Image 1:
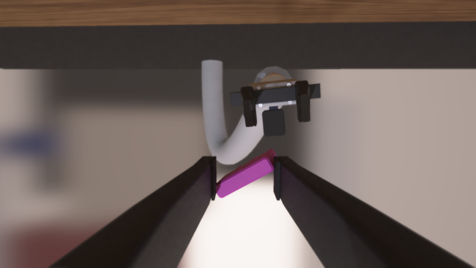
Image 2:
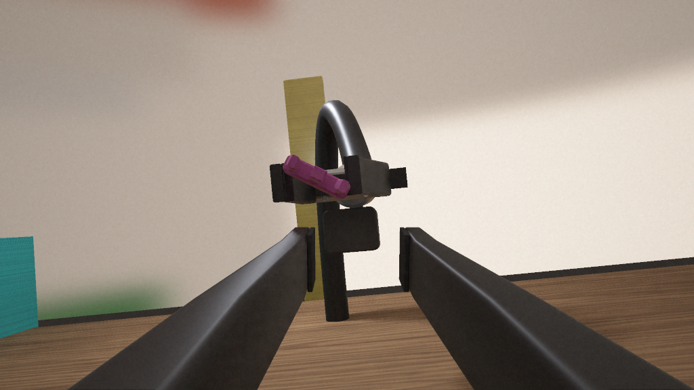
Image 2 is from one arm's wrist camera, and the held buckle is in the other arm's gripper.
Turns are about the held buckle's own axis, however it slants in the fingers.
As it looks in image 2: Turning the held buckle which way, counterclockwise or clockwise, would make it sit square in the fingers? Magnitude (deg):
Counterclockwise, 31°
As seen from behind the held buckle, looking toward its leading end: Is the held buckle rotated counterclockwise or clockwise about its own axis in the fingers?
Counterclockwise
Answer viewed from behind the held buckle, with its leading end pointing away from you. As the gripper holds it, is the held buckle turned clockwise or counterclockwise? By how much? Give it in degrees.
Counterclockwise, 31°
